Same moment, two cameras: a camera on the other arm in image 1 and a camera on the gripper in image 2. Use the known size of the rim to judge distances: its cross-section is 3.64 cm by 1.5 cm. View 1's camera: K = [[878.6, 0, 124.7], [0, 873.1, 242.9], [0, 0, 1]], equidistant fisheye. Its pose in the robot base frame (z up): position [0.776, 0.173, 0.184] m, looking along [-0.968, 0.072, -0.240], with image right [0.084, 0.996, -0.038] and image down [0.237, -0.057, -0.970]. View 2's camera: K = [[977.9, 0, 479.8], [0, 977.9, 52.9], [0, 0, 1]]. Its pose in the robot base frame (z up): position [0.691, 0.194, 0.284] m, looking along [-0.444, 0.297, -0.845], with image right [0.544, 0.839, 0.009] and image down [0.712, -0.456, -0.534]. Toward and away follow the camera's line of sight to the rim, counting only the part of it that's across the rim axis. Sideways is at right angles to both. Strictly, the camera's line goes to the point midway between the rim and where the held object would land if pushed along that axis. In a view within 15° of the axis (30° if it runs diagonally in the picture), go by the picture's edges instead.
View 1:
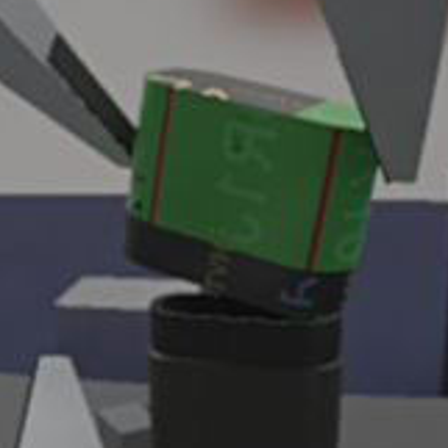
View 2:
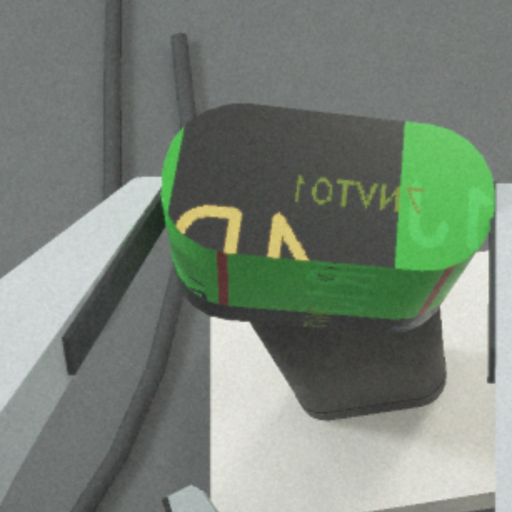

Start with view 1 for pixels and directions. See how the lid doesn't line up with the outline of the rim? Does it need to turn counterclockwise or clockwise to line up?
counterclockwise

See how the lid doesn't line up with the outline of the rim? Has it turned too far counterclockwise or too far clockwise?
clockwise

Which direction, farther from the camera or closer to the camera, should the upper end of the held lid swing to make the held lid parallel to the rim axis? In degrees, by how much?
7° farther

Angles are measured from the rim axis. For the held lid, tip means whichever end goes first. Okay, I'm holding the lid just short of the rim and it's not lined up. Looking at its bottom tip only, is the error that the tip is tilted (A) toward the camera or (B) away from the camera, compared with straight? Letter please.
B

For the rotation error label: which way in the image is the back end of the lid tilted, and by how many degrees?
Right, 10°

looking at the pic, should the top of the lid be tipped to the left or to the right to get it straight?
left

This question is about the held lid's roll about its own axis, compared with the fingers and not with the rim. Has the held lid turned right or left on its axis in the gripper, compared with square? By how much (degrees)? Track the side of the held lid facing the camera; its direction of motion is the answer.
0°

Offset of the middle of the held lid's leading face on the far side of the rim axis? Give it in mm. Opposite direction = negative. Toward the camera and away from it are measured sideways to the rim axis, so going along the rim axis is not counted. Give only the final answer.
-10.2

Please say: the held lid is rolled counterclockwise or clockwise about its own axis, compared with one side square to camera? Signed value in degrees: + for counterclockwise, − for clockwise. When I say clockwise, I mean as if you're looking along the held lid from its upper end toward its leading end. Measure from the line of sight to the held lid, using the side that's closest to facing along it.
-19

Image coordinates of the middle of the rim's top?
[244, 306]

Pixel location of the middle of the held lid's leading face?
[232, 273]

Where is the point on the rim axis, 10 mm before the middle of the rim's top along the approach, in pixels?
[244, 255]

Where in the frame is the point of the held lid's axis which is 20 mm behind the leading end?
[252, 162]

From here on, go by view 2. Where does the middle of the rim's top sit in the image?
[319, 222]

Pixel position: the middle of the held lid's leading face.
[315, 262]

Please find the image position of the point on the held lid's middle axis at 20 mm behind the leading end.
[326, 216]

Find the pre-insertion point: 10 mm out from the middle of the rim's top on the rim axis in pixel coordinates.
[311, 197]

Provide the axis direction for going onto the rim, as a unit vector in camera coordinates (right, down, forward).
[-0.01, 0.53, 0.85]

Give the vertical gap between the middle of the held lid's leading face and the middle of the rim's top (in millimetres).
9.5

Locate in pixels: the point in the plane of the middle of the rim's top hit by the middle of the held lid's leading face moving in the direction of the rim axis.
[323, 283]

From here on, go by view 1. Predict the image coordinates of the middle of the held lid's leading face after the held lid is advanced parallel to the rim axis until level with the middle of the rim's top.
[232, 325]
